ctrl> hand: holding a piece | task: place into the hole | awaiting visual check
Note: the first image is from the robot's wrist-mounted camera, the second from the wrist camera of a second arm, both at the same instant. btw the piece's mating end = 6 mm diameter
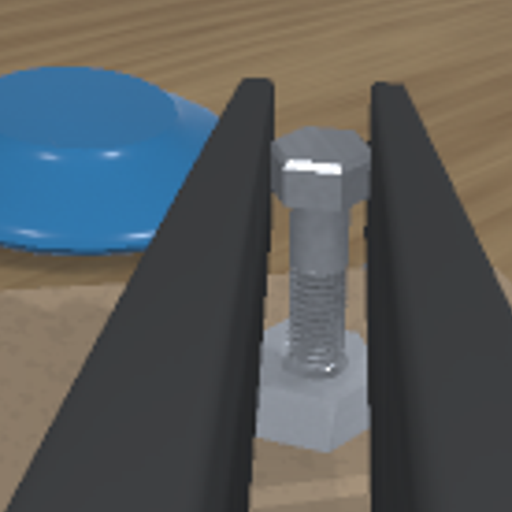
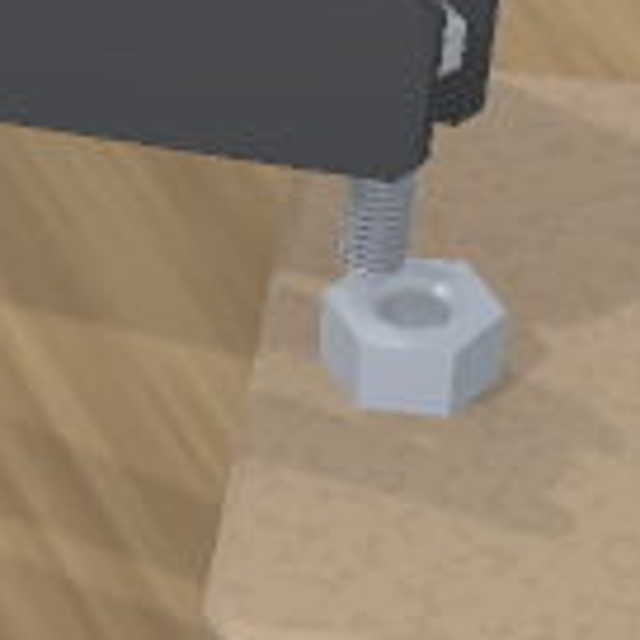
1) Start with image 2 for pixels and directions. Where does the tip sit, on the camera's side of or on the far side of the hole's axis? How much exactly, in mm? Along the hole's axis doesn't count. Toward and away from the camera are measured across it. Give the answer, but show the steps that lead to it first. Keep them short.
Image 2: tip at (372, 260), hole at (414, 302)
Image 1: tip at (315, 356), hole at (311, 358)
Let g be the gap along the axis, d the offset away from image 2's camera, and s the offset to the right in image 2
s ≈ -3.9 mm
In image 2 it looks 3.3 mm out along the axis: 0.82 g + 0.57 d = 3.3
In image 1 it looks 0.4 mm across the axis (right is positive): -0.9 d - 0.44 s = 0.4
Solving: g = 3.0 mm, d = 1.5 mm
Answer: far side, 1.5 mm

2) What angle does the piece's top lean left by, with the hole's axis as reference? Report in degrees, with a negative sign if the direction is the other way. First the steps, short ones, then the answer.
Tip at (372, 260)
10 mm back along its center line: (384, 157)
If it were straight, that would be at (379, 162)
The difference has a component of 4.8 px right
At about 11.85 px/mm, that's 4.8 / 11.85 = 0.4 mm
Its top leans asin(0.4 / 10) = 2° that way, so its tip points left
Answer: -2

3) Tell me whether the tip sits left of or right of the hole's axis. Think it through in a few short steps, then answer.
Tip at (372, 260), hole at (414, 302)
Gap along the axis ≈ 3.0 mm
Pushed straight in, it lands at (370, 288)
Its miss has a component of 45.3 px left
Scale that way ≈ 11.63 px/mm
Offset = 45.3 / 11.63 = 3.9 mm
Answer: left
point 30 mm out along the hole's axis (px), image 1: (350, 101)
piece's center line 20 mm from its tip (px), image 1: (321, 182)
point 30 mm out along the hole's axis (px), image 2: (438, 0)
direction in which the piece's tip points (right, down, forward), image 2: [-0.07, 0.88, 0.48]
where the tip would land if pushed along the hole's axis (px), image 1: (312, 380)

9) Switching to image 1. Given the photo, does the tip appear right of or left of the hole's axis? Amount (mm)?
right, 0.4 mm

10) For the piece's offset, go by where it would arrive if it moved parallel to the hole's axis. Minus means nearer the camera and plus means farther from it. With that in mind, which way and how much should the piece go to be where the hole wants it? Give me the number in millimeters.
+4.2 mm

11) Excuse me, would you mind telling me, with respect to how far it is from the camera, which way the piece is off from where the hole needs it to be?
Too near the camera
